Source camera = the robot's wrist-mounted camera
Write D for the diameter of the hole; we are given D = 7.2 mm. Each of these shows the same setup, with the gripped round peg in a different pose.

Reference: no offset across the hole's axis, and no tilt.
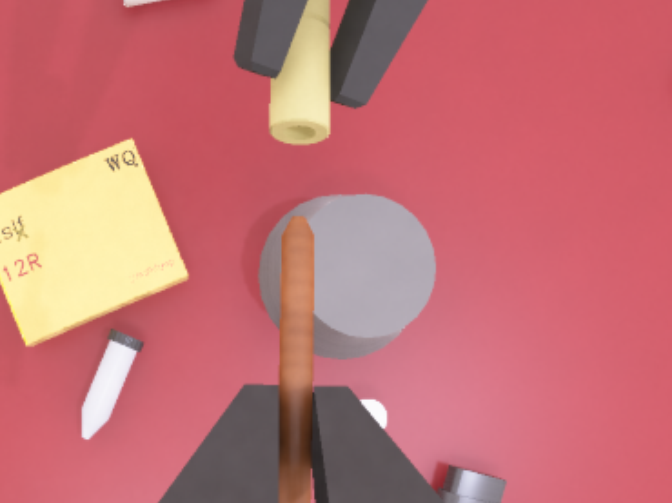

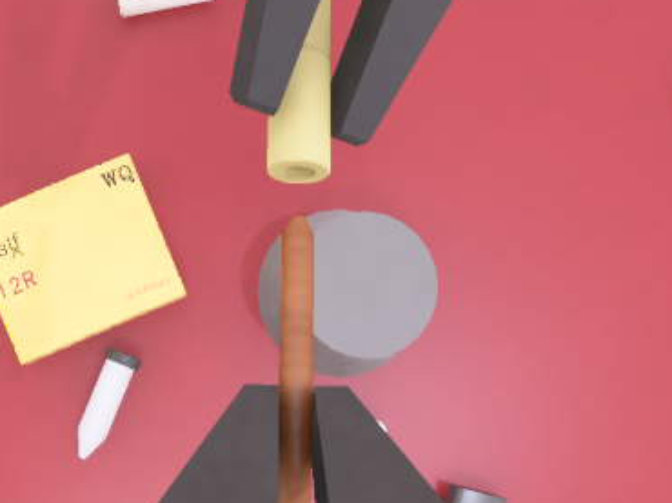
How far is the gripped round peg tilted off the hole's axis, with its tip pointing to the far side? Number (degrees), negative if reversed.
0
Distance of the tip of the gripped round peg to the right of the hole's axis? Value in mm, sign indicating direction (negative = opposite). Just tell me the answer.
0.1
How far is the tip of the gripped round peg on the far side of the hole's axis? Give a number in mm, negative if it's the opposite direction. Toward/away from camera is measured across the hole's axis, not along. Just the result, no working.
4.5
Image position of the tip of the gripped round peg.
x=298, y=217
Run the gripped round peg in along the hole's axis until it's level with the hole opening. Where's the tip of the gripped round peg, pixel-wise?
x=299, y=180

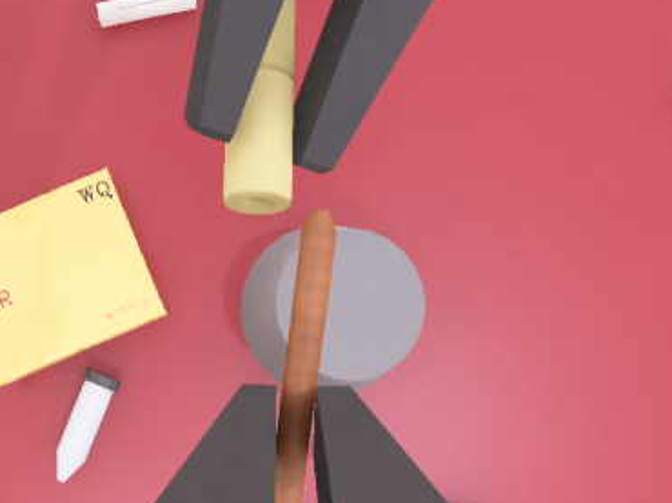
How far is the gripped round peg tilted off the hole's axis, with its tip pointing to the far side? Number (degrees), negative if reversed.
-20
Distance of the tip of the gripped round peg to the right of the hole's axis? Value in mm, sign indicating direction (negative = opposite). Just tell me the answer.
12.4
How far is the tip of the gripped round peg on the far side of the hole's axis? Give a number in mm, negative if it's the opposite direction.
0.7
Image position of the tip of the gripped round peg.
x=321, y=209
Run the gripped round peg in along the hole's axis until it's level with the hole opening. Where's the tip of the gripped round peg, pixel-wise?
x=321, y=206

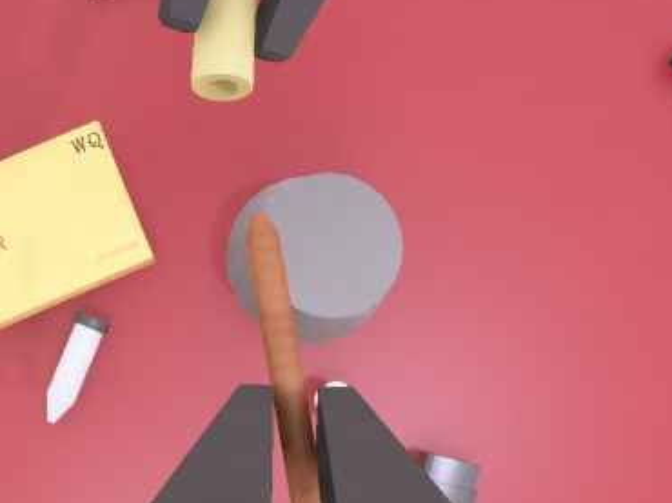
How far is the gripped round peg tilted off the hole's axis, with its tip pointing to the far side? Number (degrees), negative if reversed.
-5
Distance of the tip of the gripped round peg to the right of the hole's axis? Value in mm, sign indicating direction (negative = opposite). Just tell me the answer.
8.8
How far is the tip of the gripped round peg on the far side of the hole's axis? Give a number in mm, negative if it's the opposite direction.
2.4
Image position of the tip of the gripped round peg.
x=258, y=215
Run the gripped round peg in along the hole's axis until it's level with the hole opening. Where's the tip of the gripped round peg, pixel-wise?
x=262, y=94

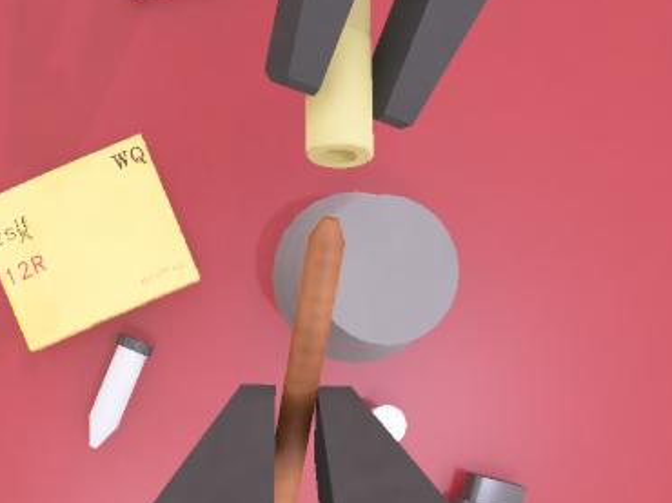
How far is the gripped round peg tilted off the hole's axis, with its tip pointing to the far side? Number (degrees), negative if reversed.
-31
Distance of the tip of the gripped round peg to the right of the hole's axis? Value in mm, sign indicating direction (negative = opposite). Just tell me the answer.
-1.6
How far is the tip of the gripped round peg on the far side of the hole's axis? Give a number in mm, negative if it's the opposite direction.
-8.5
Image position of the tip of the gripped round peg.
x=330, y=218
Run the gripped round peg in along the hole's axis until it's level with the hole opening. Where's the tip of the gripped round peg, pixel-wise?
x=331, y=139

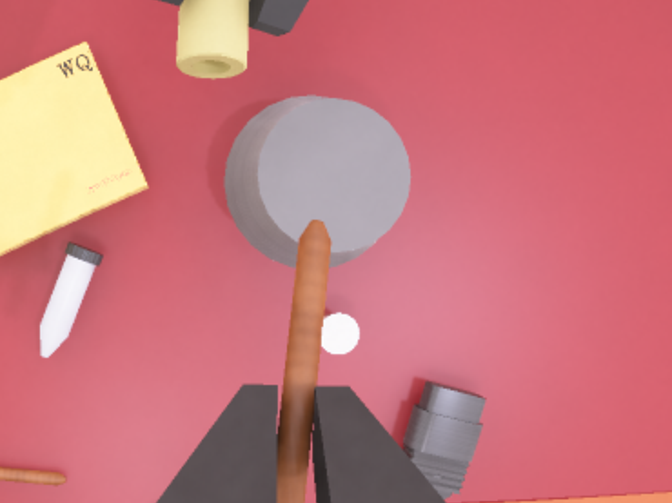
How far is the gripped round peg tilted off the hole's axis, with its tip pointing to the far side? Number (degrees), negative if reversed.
12
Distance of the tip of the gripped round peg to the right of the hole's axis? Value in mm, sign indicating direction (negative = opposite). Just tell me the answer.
21.7
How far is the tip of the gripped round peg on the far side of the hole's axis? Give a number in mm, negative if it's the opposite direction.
26.4
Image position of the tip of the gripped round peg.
x=317, y=222
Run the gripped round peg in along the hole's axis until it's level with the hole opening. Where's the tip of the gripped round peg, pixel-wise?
x=318, y=113

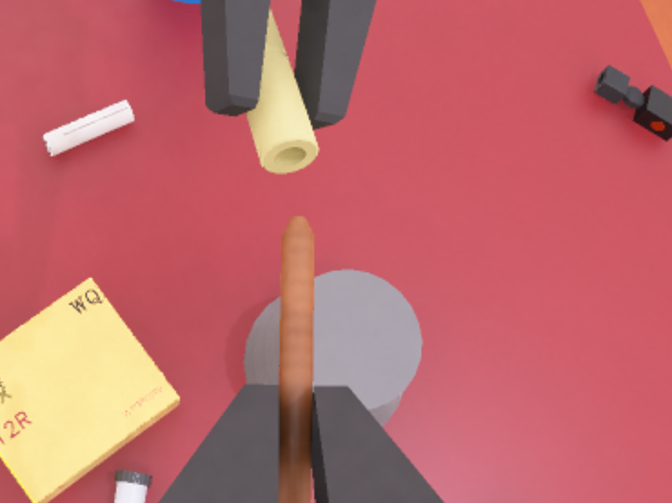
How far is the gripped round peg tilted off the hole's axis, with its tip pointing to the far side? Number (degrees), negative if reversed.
-9
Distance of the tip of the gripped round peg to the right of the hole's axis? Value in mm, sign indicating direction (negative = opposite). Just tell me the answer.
-2.1
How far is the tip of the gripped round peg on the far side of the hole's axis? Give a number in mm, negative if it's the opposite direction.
-0.9
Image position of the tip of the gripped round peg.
x=298, y=217
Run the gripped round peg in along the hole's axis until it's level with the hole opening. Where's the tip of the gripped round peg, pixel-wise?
x=280, y=157

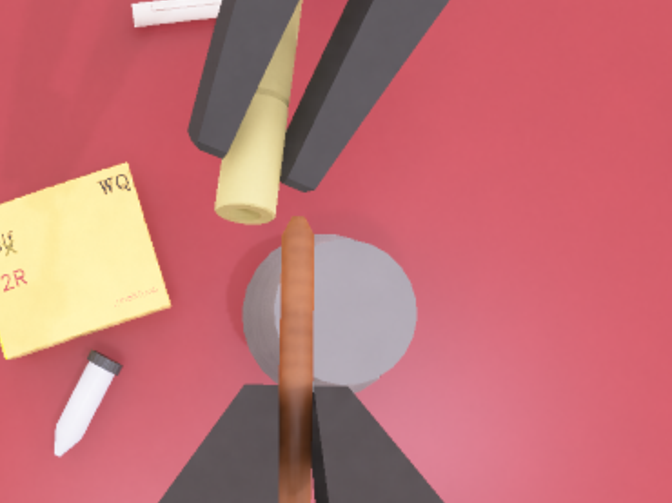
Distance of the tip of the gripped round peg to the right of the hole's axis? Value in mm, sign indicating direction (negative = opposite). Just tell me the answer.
11.4
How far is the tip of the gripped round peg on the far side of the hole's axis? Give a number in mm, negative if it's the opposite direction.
-4.7
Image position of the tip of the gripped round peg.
x=298, y=217
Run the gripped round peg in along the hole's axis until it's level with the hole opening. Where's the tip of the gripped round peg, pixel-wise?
x=298, y=213
